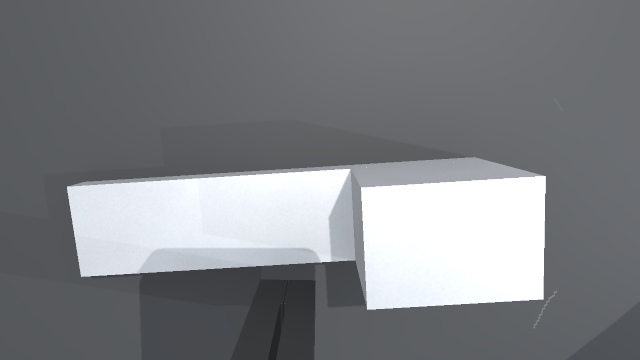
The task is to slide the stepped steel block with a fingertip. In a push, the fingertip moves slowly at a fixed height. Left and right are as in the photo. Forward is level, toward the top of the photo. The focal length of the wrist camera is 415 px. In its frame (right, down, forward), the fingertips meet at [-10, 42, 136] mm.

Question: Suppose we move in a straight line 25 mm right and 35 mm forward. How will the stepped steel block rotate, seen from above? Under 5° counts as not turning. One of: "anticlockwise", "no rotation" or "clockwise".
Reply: no rotation
